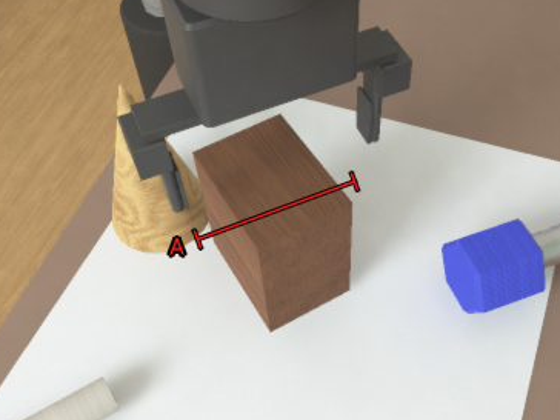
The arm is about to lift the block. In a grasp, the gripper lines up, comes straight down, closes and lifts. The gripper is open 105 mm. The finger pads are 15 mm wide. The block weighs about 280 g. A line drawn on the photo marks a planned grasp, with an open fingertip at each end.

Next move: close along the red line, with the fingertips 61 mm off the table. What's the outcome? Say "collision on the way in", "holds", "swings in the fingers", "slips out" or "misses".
holds
